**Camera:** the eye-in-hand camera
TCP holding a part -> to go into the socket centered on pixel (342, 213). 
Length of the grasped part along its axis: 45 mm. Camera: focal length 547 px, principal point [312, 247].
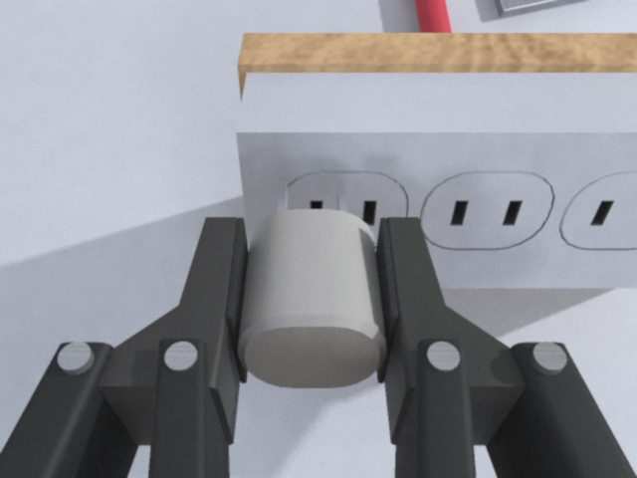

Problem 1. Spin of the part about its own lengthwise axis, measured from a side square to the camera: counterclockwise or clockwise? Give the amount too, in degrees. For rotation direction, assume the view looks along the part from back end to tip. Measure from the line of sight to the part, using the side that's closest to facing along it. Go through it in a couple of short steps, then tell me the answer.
Across its tip, its midline runs from [280, 189] to [343, 189]
Square to the camera, that would run from [280, 189] to [343, 189]
So it's rolled about 0°
Answer: 0°
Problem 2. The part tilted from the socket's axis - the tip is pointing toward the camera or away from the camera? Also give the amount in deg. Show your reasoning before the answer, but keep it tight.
If it were straight, the part would be seen about 38° from end-on
It's seen about 38° from end-on
Its back end leans 38 - 38 = 0°
Answer: 0°
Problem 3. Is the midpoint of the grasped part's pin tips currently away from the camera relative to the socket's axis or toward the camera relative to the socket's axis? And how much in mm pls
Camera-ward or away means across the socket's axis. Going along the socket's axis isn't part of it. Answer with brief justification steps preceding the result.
Tip at [312, 189], socket at [342, 213]
Gap along the axis ≈ 2.9 mm
Pushed straight in, it lands at [312, 181]
Its miss has a component of 33.2 px toward the camera
Scale that way ≈ 3.33 px/mm
Offset = 33.2 / 3.33 = 10.0 mm
Answer: toward, 10.0 mm
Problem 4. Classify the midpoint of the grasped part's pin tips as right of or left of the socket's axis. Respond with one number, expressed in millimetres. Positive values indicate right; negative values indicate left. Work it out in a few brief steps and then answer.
Tip at [312, 189], socket at [342, 213]
Gap along the axis ≈ 2.9 mm
Pushed straight in, it lands at [312, 181]
Its miss has a component of 29.5 px left
Scale that way ≈ 4.29 px/mm
Offset = 29.5 / 4.29 = 6.9 mm
Answer: -6.9
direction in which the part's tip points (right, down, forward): [0.00, -0.70, 0.71]
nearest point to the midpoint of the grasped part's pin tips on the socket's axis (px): [343, 221]
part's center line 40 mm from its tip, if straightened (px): [312, 334]
